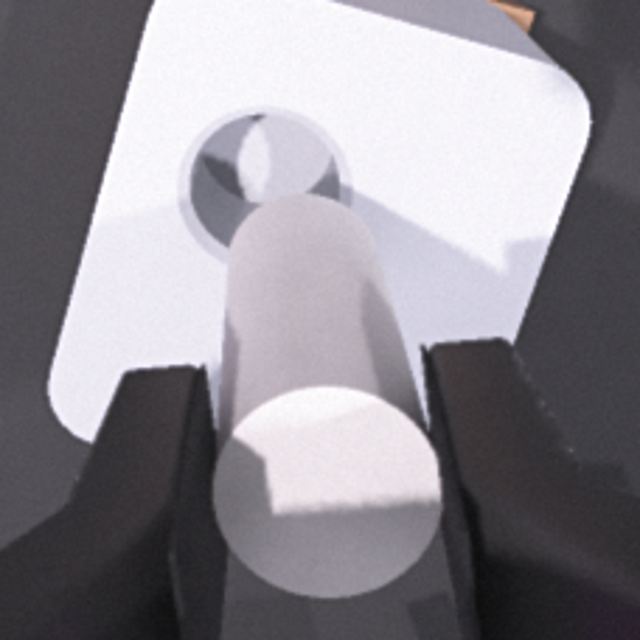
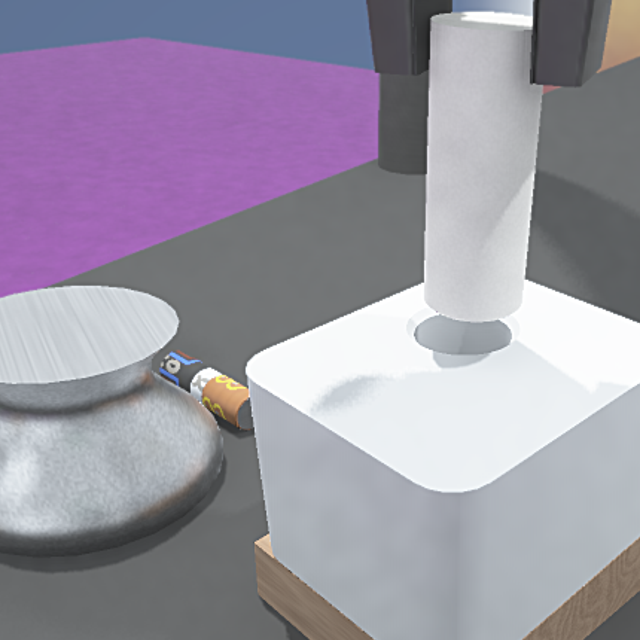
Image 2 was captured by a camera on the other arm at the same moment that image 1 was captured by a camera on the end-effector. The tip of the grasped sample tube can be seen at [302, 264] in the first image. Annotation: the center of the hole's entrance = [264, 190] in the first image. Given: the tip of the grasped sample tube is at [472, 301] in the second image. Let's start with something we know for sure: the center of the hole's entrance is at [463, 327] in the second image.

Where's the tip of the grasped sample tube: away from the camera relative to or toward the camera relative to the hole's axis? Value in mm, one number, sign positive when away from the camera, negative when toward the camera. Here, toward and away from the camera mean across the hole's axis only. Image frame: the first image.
8
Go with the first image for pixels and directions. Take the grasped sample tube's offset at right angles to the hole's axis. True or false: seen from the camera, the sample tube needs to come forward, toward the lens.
True
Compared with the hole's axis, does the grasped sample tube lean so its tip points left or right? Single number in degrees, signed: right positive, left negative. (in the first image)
-1
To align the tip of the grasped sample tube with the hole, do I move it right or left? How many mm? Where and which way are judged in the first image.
Left, 6 mm
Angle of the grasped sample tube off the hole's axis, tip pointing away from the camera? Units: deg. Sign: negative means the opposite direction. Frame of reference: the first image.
1
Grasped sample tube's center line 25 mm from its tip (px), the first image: [310, 334]
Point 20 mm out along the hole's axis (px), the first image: [262, 236]
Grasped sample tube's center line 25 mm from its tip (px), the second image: [478, 201]
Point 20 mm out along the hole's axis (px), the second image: [464, 255]
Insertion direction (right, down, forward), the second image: [-0.01, 0.84, 0.54]
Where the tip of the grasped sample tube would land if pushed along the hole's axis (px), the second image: [471, 345]
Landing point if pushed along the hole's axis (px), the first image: [301, 235]
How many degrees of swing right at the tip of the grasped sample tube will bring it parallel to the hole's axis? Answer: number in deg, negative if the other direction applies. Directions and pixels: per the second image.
2
